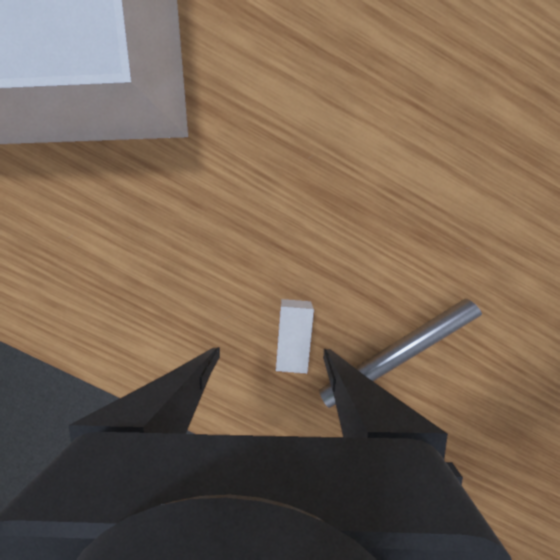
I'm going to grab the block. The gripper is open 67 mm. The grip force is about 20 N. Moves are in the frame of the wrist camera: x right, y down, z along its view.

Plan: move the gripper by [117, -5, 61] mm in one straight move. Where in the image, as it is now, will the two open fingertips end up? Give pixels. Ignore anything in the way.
[367, 326] and [444, 327]

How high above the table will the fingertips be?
38 mm

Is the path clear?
Yes

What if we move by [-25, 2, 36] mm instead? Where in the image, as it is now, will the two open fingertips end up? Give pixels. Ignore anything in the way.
[199, 341] and [284, 342]
